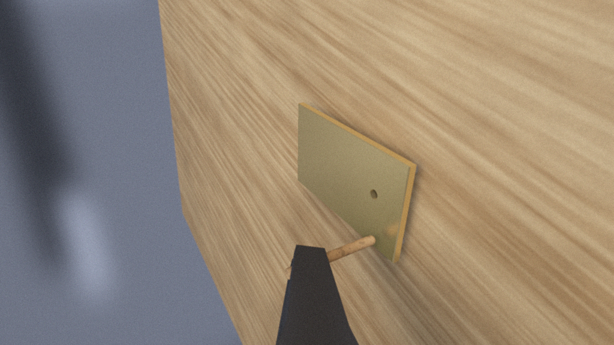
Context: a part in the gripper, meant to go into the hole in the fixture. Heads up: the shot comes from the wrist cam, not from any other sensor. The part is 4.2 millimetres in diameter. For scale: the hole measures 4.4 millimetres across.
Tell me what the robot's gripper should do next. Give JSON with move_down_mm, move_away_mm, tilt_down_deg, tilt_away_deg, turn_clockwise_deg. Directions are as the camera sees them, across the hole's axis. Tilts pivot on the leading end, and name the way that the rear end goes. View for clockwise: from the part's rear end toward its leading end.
{"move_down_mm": -17.2, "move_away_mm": -8.1, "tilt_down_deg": 1, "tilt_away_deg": 1, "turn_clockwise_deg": 0}
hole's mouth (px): (373, 194)
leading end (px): (374, 238)
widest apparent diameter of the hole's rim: 11 px
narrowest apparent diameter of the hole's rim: 6 px
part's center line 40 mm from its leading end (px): (291, 272)
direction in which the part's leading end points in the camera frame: [0.85, -0.22, 0.48]
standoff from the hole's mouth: 3 mm
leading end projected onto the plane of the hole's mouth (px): (379, 236)
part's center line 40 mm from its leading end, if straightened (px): (291, 274)
